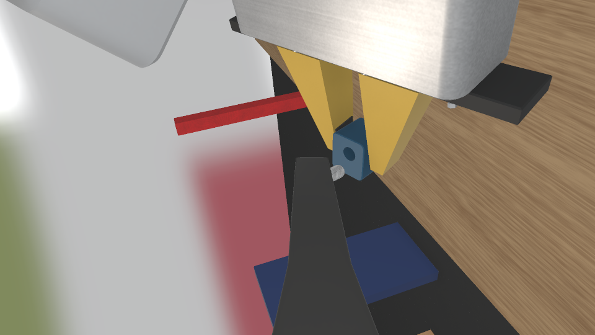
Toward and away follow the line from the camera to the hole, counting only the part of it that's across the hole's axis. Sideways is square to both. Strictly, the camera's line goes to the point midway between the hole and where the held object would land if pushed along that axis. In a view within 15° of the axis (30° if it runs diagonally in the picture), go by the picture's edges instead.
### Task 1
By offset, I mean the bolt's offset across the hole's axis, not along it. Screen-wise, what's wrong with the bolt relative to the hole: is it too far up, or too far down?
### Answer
It's too far down on the screen.
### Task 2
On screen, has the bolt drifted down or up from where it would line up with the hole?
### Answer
Down
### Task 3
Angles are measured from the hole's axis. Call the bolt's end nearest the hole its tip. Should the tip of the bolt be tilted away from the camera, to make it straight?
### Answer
No
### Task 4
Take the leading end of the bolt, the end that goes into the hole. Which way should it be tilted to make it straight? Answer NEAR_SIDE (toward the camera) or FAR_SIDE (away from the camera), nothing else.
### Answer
NEAR_SIDE
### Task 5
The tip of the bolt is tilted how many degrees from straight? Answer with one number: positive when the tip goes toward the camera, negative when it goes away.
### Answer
-21°
